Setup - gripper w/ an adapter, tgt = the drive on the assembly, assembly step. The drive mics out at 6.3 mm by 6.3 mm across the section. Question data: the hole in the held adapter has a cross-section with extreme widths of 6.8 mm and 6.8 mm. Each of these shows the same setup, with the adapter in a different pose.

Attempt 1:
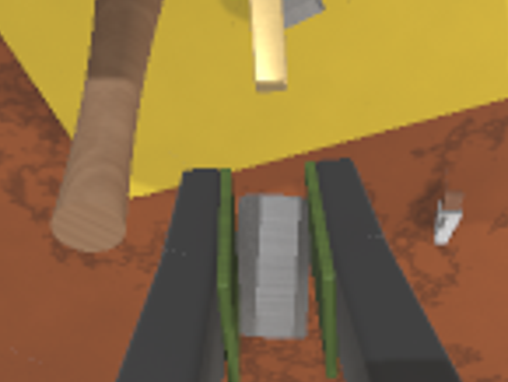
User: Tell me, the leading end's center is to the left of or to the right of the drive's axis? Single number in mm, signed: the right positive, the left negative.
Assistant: -0.7
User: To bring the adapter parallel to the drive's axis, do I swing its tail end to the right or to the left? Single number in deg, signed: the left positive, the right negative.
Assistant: -7.2
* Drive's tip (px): (271, 87)

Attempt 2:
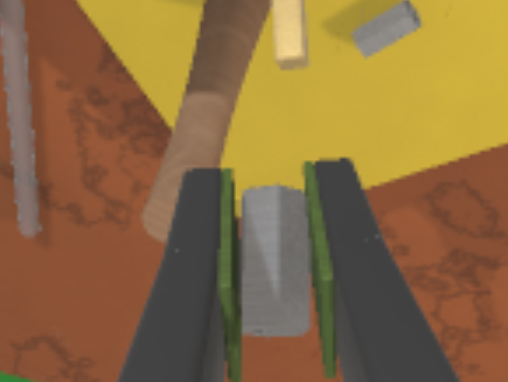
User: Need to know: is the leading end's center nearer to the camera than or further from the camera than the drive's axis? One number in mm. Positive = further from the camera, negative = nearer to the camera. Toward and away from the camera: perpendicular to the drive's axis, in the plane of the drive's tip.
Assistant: -2.8
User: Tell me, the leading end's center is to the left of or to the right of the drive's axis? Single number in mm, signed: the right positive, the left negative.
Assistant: -5.4
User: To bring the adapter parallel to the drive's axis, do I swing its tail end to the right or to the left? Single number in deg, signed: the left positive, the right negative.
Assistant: -3.2
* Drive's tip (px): (292, 64)

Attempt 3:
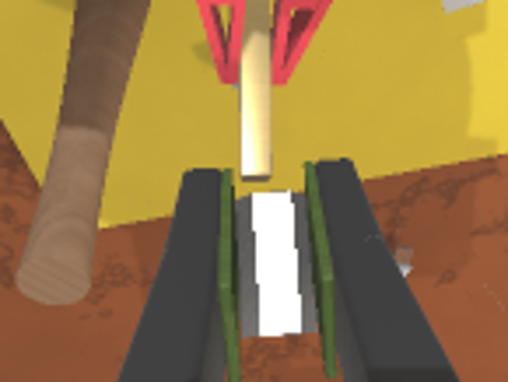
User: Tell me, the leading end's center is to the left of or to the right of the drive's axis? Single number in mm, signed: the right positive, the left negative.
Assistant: +2.8
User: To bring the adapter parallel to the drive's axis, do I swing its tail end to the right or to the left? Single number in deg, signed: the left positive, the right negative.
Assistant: +3.2
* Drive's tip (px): (255, 178)
